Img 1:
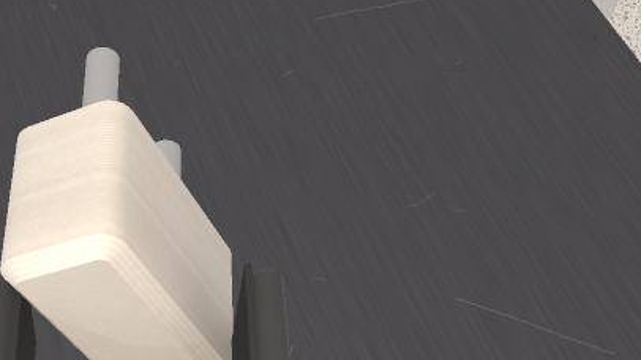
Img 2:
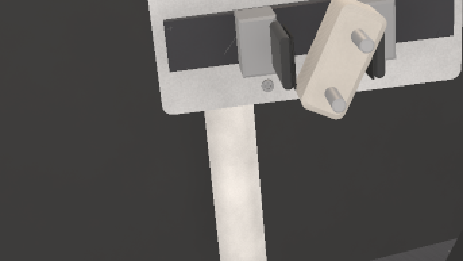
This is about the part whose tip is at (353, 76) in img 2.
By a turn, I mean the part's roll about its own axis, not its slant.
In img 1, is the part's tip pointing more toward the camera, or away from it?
away
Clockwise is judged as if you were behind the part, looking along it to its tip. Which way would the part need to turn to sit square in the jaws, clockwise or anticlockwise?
clockwise
